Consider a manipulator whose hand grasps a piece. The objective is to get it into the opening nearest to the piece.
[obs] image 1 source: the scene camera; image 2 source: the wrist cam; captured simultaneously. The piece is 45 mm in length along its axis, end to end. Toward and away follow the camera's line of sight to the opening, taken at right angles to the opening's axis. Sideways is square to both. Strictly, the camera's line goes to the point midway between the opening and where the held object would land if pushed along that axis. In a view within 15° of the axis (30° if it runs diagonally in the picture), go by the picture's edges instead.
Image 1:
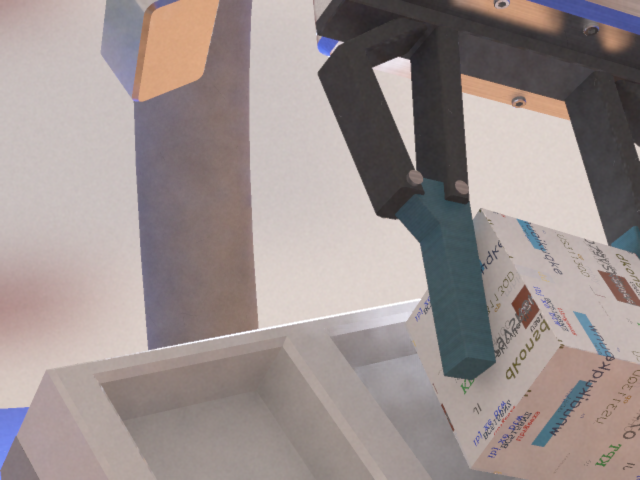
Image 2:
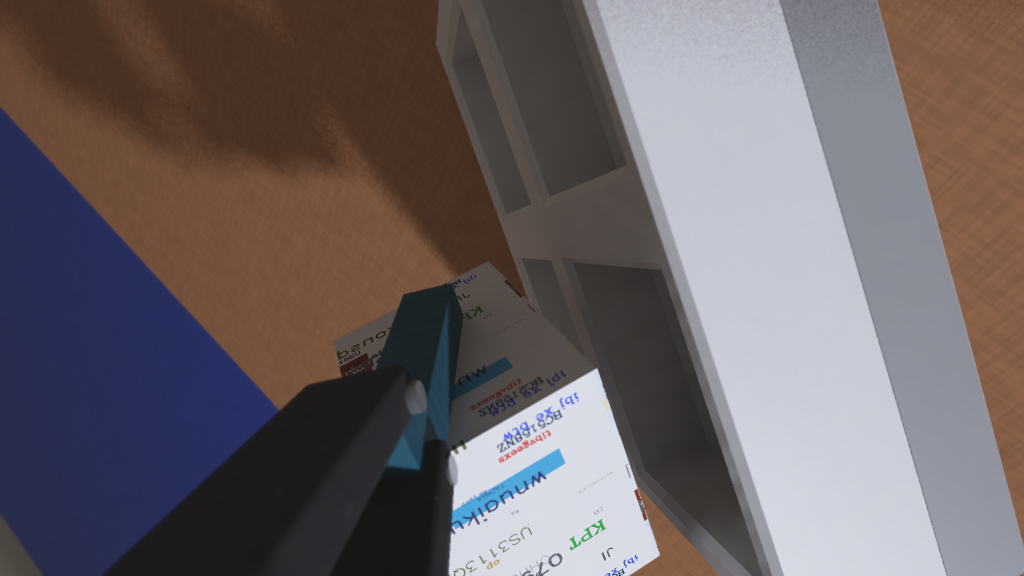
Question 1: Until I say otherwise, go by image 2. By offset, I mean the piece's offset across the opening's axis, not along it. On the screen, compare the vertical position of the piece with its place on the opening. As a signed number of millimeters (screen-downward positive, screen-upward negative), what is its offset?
-7.4 mm
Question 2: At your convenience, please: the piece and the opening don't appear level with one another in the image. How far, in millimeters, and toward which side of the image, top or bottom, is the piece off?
Toward the top, 7.4 mm
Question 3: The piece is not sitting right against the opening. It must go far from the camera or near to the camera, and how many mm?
Near to the camera, by 16.7 mm.
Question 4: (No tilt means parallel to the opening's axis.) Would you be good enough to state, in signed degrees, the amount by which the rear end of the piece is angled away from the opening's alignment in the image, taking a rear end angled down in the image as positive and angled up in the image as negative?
+7°
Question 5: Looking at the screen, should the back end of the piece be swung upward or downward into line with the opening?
upward
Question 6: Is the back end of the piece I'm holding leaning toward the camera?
Yes.
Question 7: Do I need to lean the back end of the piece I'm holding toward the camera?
No.
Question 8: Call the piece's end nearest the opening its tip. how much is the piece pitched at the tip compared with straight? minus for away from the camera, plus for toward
-2°
